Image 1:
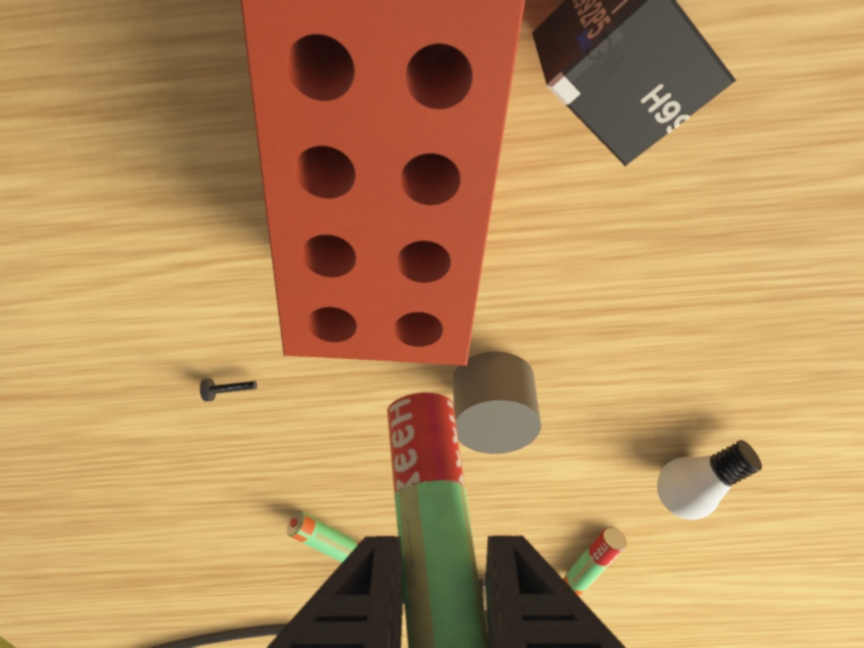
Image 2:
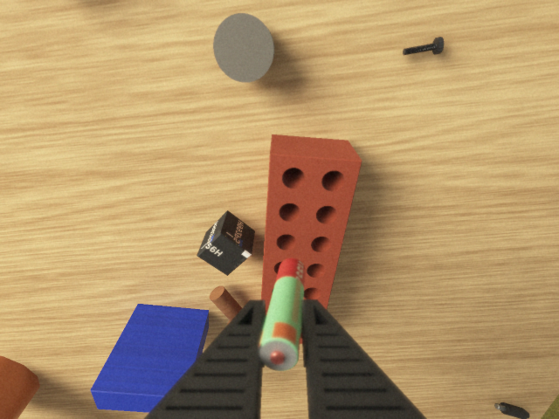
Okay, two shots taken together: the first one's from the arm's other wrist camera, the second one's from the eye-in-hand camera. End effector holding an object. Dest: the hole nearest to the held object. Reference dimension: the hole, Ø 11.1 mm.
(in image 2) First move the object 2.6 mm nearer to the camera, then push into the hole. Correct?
No. Swing the object's tail end 6° to the right and 14° further from the camera, pivoting on its tip. Then make that move, and guide it straight in.
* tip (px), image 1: (419, 406)
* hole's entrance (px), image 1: (424, 262)
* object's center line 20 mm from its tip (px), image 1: (434, 532)
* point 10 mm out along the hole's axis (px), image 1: (423, 294)
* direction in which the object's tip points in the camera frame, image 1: [-0.12, -0.83, 0.54]
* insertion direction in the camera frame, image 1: [0.00, -0.69, 0.72]
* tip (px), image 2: (292, 269)
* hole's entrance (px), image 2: (289, 212)
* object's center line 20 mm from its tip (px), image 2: (287, 299)
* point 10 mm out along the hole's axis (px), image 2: (290, 223)
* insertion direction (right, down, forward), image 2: [0.01, -0.51, 0.86]
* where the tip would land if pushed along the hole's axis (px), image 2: (289, 216)
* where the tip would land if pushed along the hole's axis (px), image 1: (423, 252)

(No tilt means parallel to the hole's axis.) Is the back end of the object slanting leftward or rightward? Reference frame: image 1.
It slants rightward.

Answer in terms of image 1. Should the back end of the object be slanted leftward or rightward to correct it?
It should be slanted leftward.
